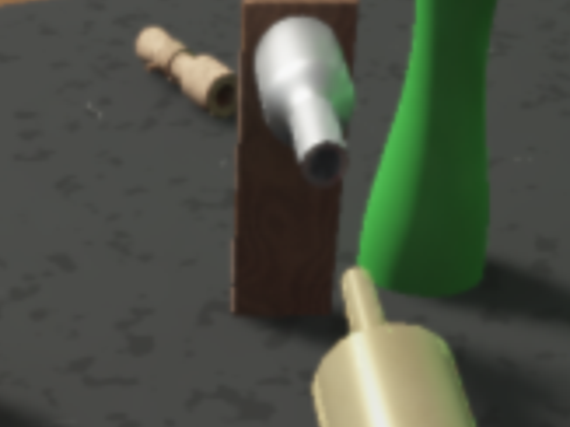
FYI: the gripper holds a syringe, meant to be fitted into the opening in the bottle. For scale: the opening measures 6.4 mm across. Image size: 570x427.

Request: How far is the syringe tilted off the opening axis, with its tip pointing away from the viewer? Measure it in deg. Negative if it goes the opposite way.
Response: -8.4
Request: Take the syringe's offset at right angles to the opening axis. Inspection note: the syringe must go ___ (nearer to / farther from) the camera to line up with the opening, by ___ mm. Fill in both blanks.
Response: Farther from, 8.1 mm
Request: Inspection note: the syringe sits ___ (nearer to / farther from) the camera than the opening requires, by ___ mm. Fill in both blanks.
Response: Nearer to, 8.1 mm
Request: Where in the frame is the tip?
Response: (356, 280)
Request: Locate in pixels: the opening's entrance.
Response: (325, 164)
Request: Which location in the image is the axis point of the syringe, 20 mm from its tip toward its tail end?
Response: (378, 361)
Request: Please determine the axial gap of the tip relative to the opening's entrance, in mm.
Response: 61.8
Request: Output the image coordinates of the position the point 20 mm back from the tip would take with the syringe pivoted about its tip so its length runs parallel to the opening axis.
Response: (373, 346)
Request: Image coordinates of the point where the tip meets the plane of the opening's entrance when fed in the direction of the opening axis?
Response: (315, 125)
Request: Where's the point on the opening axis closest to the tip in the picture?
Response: (367, 323)
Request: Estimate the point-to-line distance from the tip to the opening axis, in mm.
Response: 8.1
